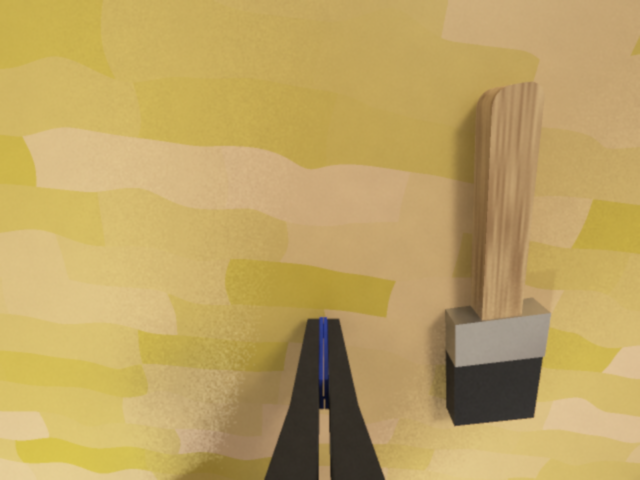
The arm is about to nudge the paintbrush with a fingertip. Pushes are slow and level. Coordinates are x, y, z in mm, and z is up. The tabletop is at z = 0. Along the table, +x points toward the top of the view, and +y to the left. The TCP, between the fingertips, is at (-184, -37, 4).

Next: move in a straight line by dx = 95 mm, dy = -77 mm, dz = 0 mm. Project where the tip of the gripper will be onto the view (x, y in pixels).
(520, 133)

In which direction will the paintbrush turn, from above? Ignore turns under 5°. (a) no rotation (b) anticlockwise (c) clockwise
c

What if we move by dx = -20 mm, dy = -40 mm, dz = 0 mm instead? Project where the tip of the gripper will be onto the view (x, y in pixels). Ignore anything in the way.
(398, 361)
